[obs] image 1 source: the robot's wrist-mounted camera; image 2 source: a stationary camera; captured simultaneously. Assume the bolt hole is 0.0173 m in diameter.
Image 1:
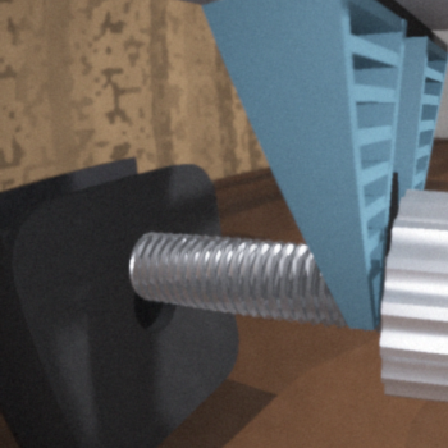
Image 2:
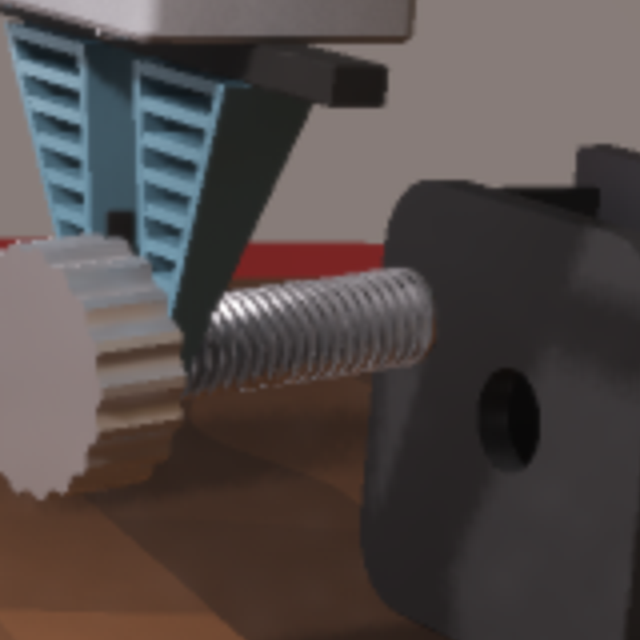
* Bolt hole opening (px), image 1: (156, 301)
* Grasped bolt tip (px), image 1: (149, 265)
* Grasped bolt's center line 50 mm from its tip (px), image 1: (355, 288)
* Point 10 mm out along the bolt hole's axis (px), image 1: (181, 306)
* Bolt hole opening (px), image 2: (508, 420)
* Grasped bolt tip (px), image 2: (409, 315)
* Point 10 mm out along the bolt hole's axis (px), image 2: (457, 423)
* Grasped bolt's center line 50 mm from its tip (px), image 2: (157, 352)
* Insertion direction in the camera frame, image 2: [0.85, -0.04, 0.52]
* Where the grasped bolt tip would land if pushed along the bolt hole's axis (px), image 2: (478, 312)
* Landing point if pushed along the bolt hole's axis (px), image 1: (115, 262)
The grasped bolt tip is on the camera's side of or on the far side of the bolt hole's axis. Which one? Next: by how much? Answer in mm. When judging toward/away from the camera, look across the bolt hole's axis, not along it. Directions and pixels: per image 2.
Far side, 7 mm
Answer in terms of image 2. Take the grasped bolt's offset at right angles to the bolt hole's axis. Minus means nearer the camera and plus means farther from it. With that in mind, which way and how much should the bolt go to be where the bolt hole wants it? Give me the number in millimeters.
-7 mm
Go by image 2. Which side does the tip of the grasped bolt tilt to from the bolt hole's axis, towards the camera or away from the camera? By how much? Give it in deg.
Away, 5°
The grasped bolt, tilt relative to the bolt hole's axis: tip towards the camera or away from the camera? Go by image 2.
Away
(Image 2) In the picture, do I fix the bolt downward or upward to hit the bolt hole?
Fix it downward in the picture.
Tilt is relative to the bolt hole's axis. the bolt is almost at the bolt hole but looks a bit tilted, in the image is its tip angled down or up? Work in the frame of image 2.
its tip is angled up.
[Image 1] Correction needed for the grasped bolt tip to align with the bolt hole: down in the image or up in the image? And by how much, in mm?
Down, 9 mm
